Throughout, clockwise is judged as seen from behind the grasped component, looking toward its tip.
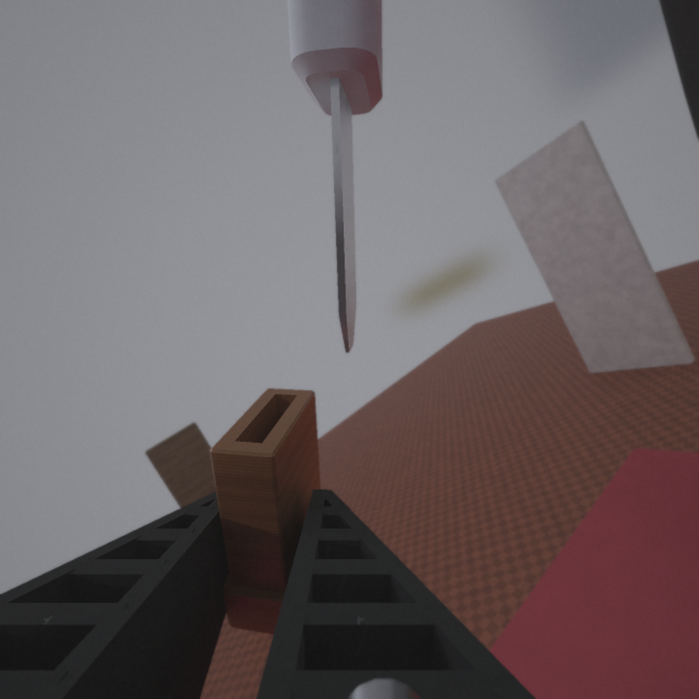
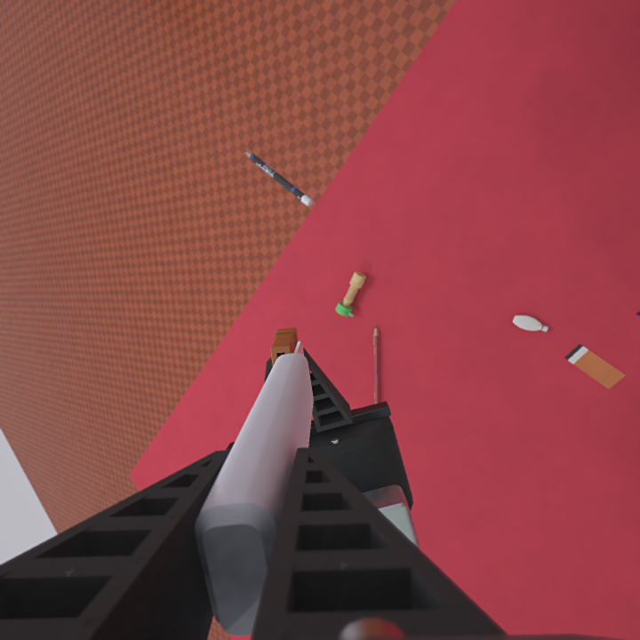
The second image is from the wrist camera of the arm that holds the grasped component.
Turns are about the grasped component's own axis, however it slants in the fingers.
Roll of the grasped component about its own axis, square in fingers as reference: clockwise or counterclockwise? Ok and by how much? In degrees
Counterclockwise, 6 degrees
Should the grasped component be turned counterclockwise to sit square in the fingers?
No
